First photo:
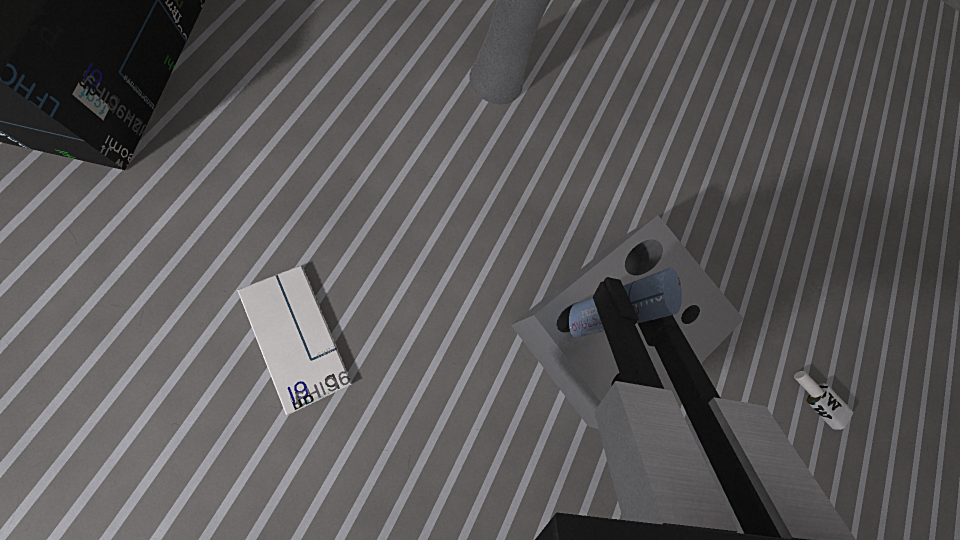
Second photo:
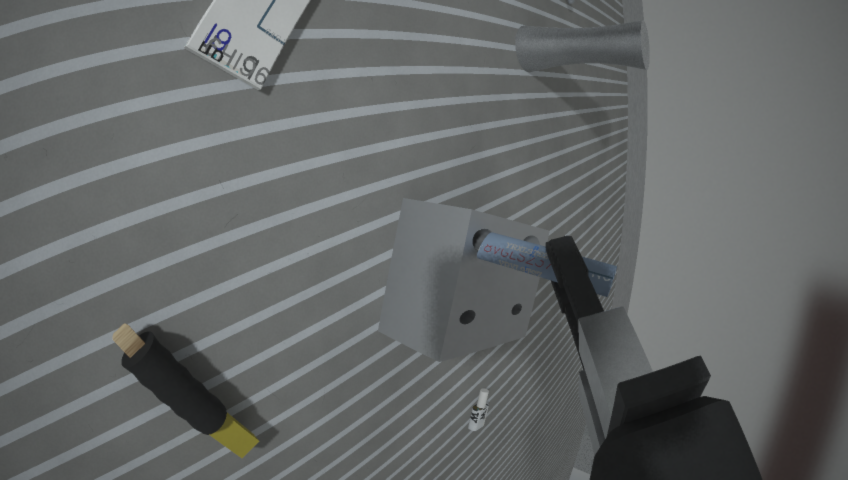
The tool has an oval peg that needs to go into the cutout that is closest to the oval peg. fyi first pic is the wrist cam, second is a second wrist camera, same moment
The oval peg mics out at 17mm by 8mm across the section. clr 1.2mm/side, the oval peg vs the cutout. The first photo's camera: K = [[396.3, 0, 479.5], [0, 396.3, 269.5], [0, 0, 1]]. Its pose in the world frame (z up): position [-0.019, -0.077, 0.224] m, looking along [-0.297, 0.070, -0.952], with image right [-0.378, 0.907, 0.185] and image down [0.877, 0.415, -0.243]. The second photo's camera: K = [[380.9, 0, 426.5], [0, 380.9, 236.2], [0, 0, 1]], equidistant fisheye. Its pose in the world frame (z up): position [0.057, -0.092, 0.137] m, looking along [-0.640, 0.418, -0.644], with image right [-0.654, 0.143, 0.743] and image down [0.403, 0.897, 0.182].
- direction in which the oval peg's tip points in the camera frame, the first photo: [-0.33, 0.29, 0.90]
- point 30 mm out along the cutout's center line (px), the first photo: (602, 307)
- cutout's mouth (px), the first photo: (573, 317)
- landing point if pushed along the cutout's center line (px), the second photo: (483, 244)
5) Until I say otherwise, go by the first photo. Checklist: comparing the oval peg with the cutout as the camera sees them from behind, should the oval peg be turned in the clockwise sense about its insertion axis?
Yes
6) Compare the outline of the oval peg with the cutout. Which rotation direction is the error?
Counterclockwise
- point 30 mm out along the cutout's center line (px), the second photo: (541, 253)
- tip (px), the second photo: (485, 245)
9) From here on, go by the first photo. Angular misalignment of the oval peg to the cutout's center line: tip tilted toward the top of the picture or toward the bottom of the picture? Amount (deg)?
0.5° down
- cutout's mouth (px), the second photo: (484, 240)
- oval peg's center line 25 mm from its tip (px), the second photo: (535, 259)
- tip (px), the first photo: (576, 320)
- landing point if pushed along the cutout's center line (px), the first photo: (575, 320)
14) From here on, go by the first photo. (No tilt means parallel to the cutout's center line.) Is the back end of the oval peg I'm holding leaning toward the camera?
No.
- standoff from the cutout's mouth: 1.4 mm
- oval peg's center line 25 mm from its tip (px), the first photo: (608, 310)
